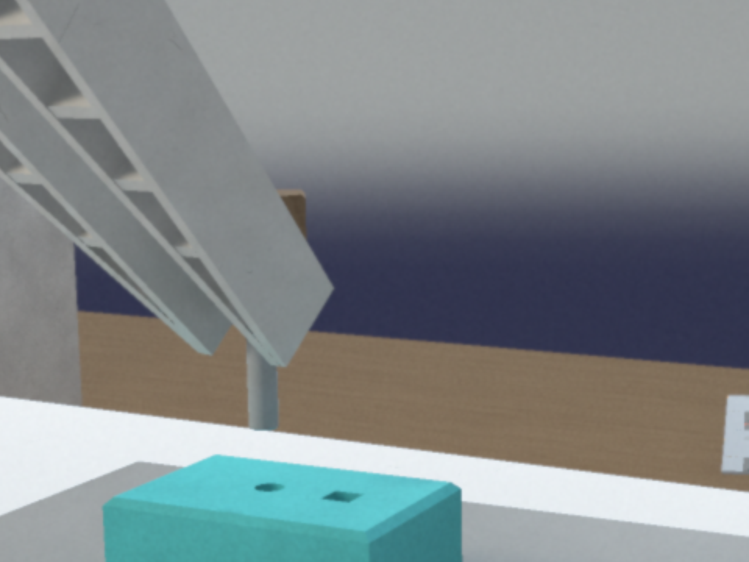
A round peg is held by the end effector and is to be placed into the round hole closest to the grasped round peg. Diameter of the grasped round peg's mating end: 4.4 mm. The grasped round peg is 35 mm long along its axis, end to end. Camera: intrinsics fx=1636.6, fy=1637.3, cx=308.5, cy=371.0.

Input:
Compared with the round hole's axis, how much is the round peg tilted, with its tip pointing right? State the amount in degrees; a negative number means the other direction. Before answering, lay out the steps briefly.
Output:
Tip at (264, 428)
10 mm back along its center line: (261, 362)
If it were straight, that would be at (261, 362)
The difference has a component of 0.0 px left
At about 6.8 px/mm, that's 0.0 / 6.8 = 0.0 mm
Its rear end leans asin(0.0 / 10) = 0° that way
So: 0
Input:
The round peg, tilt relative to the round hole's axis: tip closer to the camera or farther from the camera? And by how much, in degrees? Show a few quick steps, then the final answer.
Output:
If it were straight, the round peg would be seen about 77° from end-on
It's seen about 77° from end-on
Its rear end leans 77 - 77 = 0°
So: 0°
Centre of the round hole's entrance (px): (269, 487)
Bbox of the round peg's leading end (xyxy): [249, 424, 278, 431]
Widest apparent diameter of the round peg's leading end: 30 px
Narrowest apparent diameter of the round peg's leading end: 7 px
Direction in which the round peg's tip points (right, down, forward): [0.02, 0.98, 0.19]
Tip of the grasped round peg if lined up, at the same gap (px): (267, 427)
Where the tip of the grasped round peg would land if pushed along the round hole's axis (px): (265, 488)
